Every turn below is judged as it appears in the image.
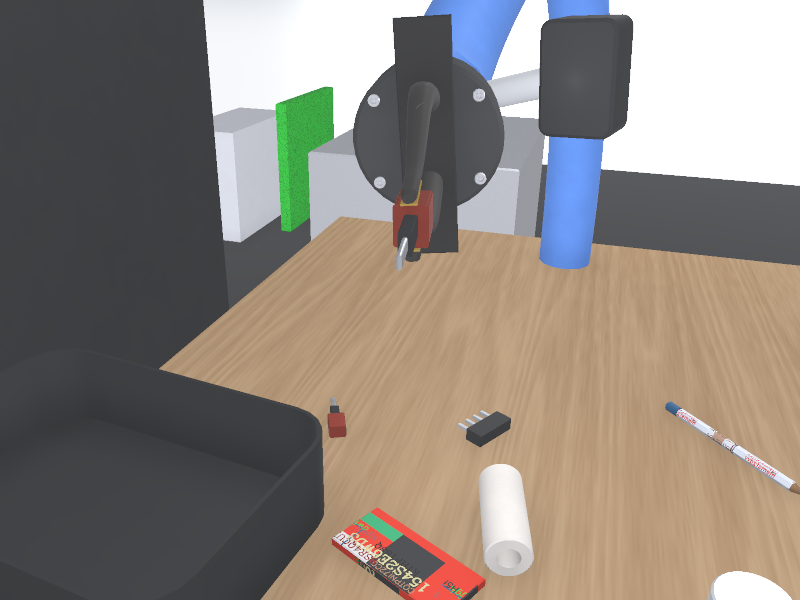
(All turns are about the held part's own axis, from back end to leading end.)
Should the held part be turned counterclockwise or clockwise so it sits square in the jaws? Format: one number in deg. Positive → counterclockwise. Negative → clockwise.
3.1

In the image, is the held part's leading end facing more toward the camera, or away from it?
Toward
